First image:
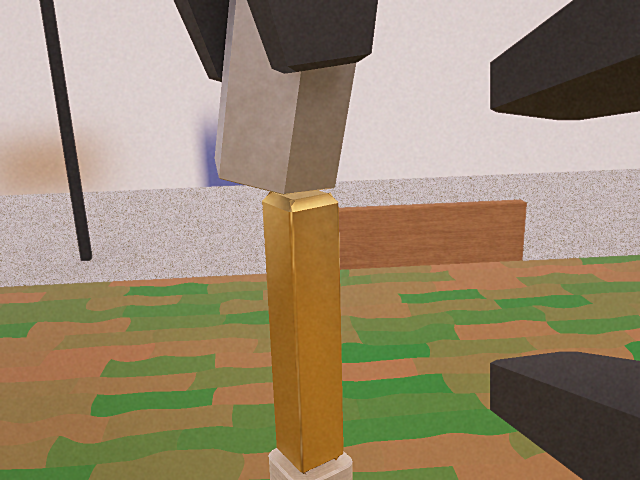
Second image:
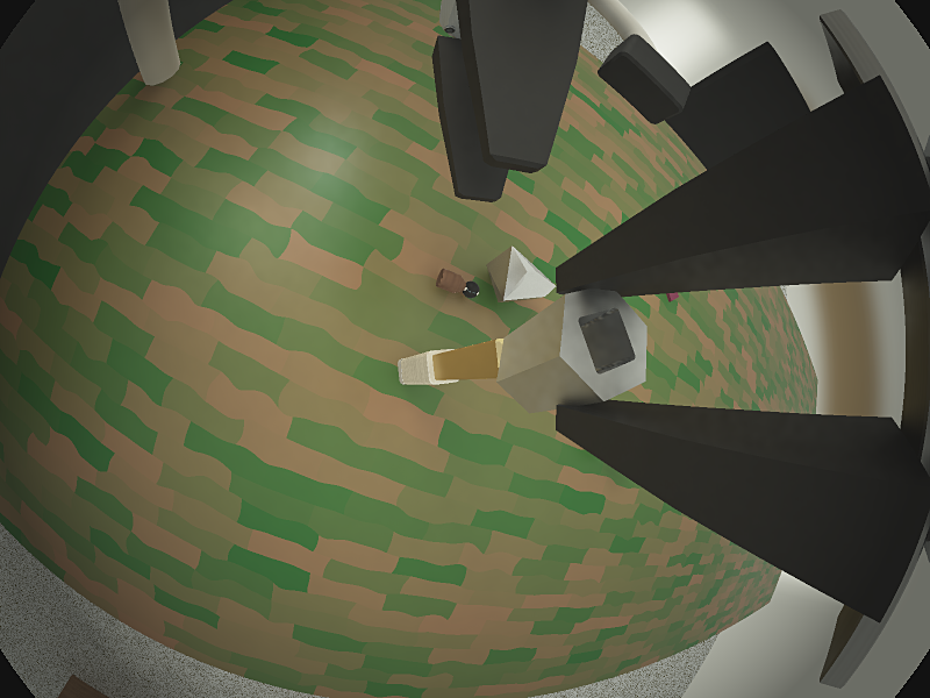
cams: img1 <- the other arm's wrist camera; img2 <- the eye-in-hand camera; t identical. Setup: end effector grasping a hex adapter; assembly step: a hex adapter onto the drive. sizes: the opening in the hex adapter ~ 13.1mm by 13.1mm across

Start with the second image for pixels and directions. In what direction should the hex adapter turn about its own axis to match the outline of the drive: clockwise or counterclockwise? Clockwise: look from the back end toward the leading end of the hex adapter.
clockwise
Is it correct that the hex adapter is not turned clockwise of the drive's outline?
Yes
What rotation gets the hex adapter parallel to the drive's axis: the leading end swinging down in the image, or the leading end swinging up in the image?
up
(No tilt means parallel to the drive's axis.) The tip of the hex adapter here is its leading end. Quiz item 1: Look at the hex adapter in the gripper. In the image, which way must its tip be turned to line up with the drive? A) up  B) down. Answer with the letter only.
A
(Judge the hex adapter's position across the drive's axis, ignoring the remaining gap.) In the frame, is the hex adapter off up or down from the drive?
down
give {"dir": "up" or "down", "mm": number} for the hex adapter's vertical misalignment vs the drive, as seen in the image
{"dir": "down", "mm": 4.6}
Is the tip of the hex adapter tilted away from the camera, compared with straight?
Yes
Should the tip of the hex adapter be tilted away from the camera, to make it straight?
No
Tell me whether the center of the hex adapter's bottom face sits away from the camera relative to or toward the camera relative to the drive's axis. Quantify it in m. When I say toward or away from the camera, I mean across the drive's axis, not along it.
away, 0.0038 m
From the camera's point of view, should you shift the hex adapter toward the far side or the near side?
The near side
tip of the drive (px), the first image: (299,192)
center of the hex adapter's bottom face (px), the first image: (273,173)
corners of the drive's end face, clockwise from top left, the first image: (266,191), (306,184), (333,193), (291,201)
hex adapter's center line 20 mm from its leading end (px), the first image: (285,81)
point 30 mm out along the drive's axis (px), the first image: (293,48)
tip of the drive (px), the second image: (517,356)
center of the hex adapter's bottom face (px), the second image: (535,369)
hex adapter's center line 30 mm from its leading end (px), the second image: (590,346)
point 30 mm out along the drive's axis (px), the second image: (581,347)
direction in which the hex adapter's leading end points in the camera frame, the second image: [-0.27, 0.23, 0.93]
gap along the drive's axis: 0.0039 m
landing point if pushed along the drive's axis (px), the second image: (528,369)
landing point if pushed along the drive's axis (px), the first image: (274,191)
